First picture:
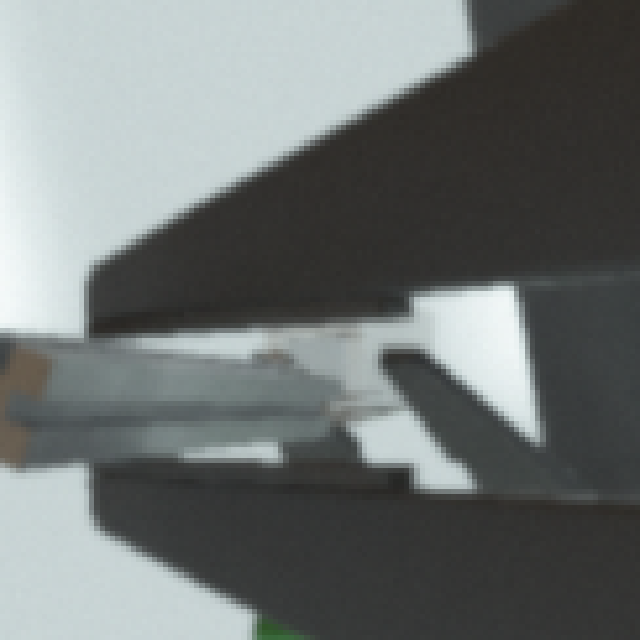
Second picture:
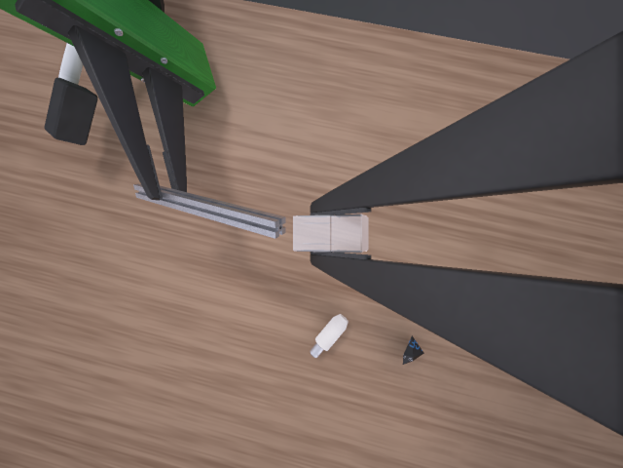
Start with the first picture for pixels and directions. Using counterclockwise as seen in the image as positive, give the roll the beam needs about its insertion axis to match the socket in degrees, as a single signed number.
20
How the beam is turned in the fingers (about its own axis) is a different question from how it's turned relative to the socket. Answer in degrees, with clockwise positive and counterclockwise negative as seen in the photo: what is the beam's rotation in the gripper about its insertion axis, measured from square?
+20°
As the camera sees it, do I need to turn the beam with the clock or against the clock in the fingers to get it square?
against
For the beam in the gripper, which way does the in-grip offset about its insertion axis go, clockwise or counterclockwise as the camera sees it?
clockwise
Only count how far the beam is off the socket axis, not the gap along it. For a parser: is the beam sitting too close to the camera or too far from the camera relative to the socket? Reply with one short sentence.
It is too close to the camera.
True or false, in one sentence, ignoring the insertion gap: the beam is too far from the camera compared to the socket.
False, it is not too far from the camera.
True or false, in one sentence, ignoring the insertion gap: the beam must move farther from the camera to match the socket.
True, it must move farther from the camera.
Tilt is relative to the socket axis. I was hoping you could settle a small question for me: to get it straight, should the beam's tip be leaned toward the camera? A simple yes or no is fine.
Yes
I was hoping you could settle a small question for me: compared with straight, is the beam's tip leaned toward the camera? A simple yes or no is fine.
No
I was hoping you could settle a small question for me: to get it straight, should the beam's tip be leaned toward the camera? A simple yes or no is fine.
Yes
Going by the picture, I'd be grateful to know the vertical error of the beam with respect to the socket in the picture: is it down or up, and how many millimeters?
Down, 4.9 mm
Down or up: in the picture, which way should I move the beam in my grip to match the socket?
up
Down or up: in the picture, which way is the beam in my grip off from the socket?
down
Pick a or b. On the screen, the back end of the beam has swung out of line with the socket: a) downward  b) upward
b
